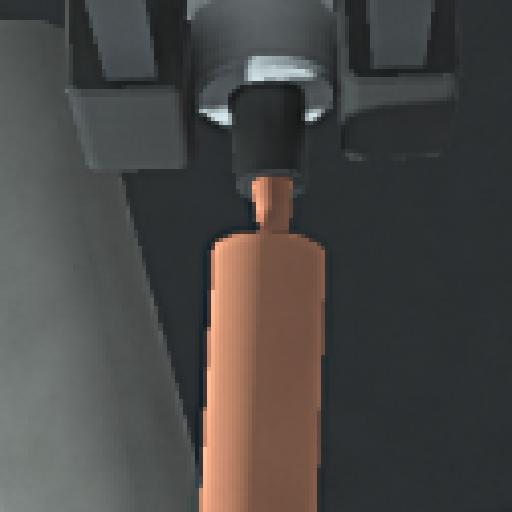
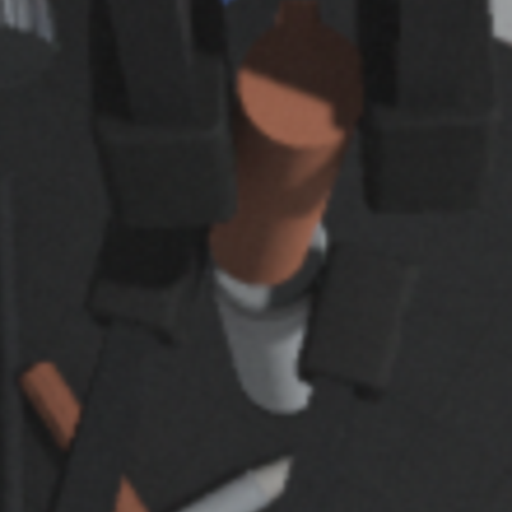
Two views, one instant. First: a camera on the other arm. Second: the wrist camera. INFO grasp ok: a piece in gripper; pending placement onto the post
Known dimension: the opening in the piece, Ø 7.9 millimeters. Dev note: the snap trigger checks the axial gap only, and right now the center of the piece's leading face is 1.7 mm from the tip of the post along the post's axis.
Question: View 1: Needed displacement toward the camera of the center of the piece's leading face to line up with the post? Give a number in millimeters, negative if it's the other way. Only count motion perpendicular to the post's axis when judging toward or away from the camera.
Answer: -3

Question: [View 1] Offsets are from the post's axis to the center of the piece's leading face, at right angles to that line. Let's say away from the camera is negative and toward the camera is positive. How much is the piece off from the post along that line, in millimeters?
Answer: +3 mm

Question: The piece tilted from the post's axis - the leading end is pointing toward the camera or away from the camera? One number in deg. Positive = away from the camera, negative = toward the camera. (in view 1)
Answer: -2

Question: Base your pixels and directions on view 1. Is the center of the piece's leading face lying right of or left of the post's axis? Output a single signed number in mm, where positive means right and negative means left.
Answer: -1

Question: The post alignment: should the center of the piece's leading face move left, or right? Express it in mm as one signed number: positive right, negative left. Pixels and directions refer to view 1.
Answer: 1

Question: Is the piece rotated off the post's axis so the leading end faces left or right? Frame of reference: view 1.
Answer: right

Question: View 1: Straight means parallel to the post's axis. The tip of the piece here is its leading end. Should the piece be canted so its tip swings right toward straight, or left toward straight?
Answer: Left

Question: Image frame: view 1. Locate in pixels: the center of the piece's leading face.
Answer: (270, 249)

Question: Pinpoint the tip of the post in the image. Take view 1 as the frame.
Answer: (275, 244)

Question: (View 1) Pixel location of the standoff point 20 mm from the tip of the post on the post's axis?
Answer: (287, 448)

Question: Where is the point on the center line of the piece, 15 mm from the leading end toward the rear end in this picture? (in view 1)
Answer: (263, 407)

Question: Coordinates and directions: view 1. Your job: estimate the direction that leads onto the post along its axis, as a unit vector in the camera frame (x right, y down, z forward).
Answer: [-0.06, -0.97, 0.25]

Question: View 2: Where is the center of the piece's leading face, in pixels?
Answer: (258, 239)

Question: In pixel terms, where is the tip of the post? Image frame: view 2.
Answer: (261, 217)

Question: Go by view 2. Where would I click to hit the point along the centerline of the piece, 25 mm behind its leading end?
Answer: (277, 175)

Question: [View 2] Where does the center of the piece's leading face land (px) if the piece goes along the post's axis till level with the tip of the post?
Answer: (259, 243)

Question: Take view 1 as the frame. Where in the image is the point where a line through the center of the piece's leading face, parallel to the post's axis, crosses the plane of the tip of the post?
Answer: (269, 232)
